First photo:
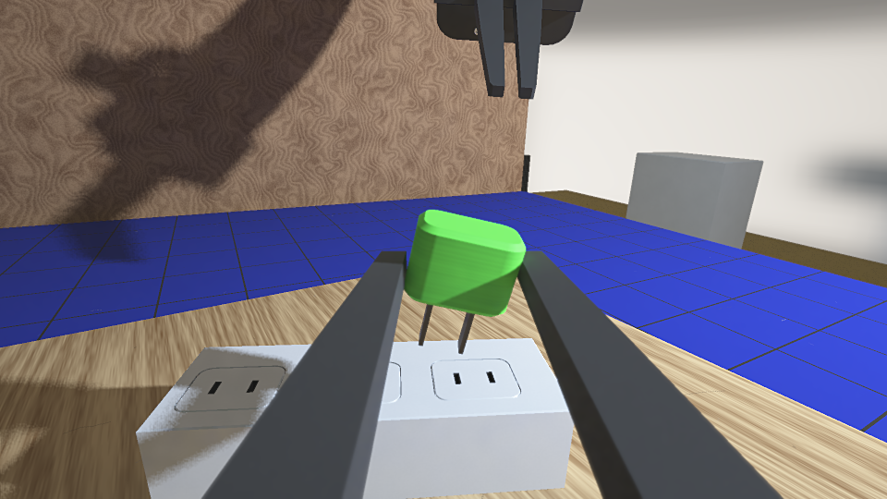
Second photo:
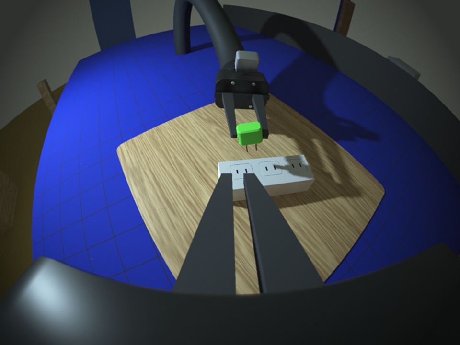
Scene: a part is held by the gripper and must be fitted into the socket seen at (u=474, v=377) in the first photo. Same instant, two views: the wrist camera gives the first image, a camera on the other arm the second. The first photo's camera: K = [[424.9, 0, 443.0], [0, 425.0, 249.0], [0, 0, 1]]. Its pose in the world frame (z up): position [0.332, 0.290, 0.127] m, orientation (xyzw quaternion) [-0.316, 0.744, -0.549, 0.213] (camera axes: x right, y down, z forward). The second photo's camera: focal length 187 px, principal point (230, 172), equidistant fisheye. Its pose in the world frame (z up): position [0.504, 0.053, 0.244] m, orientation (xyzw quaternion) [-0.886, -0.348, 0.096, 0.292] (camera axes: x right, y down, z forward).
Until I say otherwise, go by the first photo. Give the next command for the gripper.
Swing the part's tail end 12 degrees left and 3 degrees to the far side, pivoting on its bottom. Roll it 6 degrees counterclockwise, as seen from its tail end. Move the part 12 mm right and 19 mm to the far side. Then slide it straight in.

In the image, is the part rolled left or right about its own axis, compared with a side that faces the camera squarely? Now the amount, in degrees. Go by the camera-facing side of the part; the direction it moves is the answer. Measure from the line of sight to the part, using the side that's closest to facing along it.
Right, 8 degrees
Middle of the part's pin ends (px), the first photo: (440, 344)
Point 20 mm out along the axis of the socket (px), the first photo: (477, 329)
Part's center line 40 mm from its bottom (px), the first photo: (472, 227)
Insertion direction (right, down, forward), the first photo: [-0.03, 0.95, 0.31]
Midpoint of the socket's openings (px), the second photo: (241, 171)
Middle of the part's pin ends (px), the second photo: (251, 150)
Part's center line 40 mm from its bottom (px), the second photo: (248, 126)
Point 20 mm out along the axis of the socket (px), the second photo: (243, 162)
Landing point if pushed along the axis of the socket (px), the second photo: (249, 161)
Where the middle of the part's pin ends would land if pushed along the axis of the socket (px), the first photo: (438, 408)
